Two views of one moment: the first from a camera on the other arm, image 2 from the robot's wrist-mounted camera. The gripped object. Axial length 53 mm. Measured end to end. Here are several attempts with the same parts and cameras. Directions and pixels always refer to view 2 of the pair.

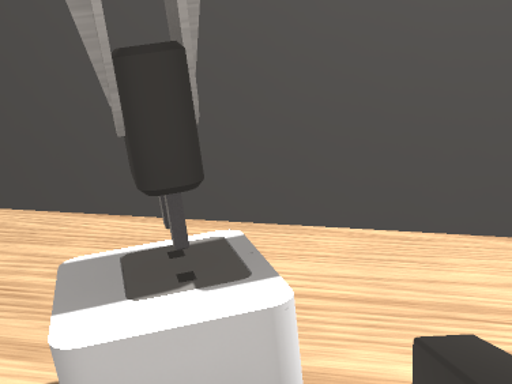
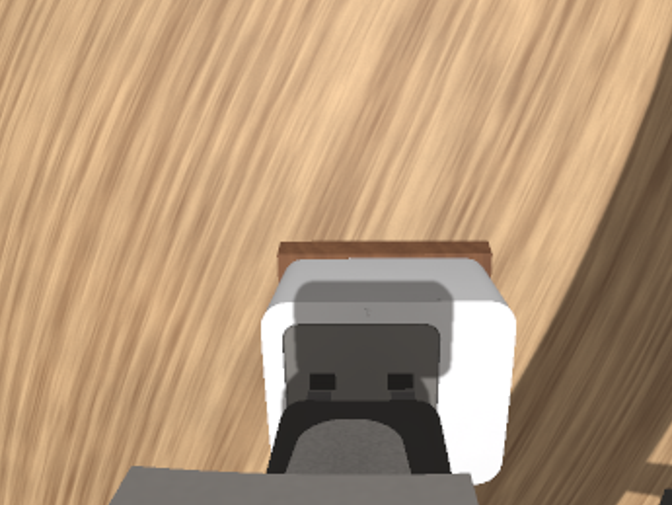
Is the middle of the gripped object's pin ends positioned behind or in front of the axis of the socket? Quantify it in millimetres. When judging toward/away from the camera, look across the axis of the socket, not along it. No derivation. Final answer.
0 mm

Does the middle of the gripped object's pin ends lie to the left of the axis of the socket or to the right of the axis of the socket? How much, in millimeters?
0 mm

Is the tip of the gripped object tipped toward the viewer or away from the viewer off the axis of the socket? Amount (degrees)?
0°

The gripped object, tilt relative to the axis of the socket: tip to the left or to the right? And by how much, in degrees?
0°
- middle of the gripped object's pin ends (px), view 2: [361, 397]
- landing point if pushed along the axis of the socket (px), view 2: [361, 381]
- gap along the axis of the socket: 9 mm

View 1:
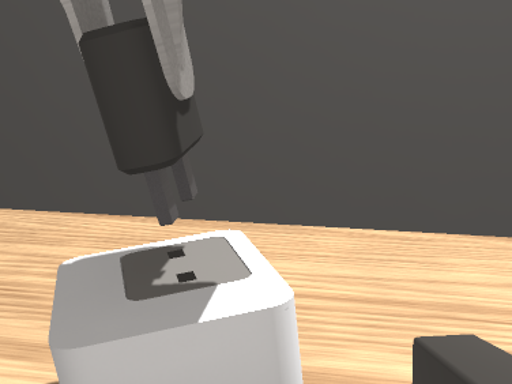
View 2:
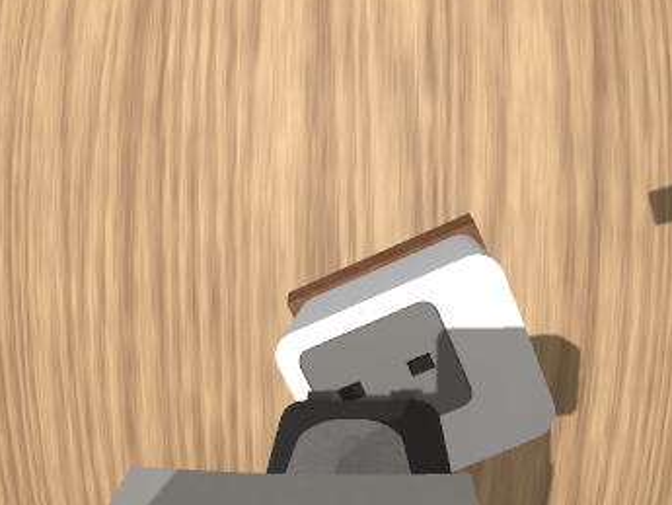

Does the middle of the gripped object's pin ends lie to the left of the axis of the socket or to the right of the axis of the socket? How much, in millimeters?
6 mm left

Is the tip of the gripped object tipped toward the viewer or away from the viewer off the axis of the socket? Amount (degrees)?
5° toward

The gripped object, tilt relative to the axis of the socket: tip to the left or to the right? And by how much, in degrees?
3° left
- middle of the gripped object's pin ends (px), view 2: [361, 397]
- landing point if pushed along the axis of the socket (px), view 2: [364, 376]
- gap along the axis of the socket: 15 mm

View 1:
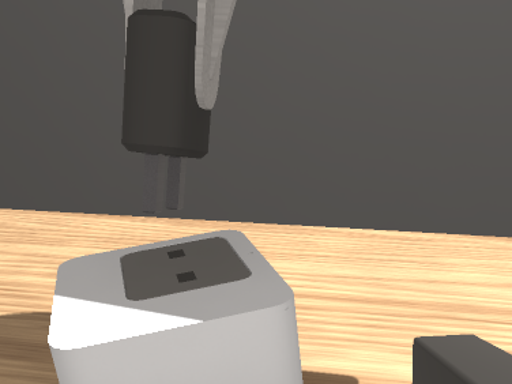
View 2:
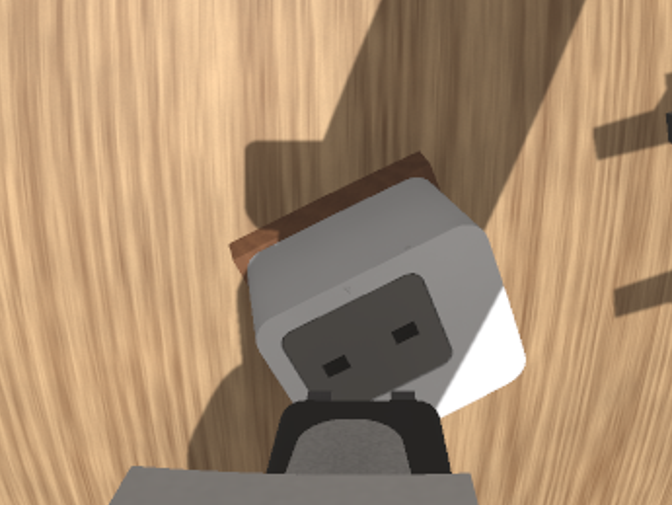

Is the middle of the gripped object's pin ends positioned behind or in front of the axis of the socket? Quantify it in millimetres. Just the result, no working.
2 mm behind

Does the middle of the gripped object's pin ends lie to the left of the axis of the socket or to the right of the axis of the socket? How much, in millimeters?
7 mm left

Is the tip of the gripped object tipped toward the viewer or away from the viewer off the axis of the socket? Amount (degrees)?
14° away

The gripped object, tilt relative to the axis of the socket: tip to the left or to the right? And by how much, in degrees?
10° right
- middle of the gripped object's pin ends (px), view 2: [361, 397]
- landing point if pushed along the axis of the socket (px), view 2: [349, 365]
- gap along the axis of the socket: 15 mm

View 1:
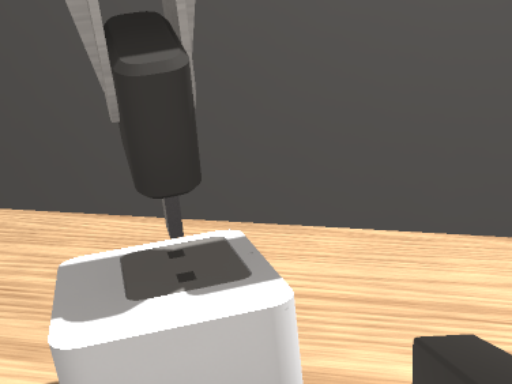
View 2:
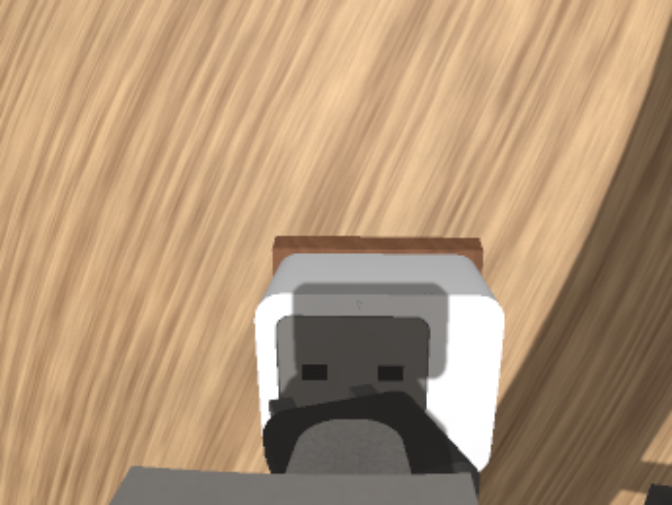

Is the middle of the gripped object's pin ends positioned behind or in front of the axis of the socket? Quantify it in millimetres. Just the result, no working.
1 mm behind

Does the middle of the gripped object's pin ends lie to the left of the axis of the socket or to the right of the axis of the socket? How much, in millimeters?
8 mm left

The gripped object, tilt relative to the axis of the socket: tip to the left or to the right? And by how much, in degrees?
20° left
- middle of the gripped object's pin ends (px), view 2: [320, 397]
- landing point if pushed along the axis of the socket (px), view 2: [324, 373]
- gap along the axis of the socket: 15 mm
